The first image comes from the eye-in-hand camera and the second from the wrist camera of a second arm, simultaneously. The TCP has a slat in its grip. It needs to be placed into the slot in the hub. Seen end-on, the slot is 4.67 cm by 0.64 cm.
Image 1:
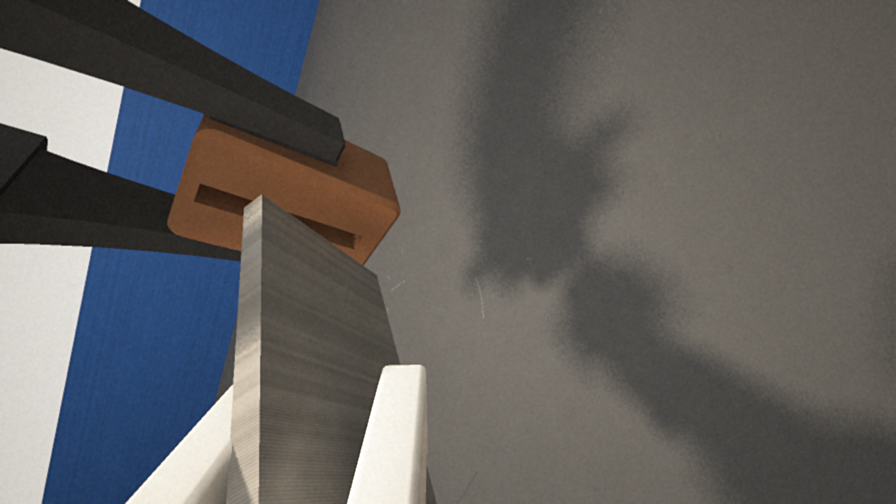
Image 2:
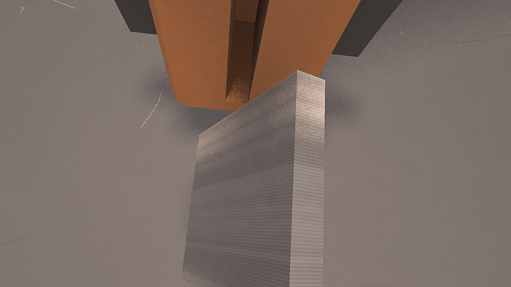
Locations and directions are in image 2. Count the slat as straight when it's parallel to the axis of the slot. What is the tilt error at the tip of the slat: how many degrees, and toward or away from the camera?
4° toward the camera
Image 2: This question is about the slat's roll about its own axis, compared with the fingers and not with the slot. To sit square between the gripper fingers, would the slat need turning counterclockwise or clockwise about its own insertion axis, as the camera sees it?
Clockwise
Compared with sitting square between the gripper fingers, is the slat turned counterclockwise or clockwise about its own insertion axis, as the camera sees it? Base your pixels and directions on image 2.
Counterclockwise
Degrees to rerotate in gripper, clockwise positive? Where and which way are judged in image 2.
+29°
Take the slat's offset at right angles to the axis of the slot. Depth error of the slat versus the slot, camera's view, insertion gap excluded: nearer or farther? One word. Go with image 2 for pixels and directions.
farther
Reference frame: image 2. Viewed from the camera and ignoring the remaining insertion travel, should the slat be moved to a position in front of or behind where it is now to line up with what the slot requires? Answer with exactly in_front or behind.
in_front
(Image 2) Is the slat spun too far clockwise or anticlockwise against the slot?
clockwise
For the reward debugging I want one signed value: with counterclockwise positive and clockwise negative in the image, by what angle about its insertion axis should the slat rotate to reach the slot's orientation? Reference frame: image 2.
24°
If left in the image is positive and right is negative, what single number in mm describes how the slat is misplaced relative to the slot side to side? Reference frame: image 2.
-2.0 mm
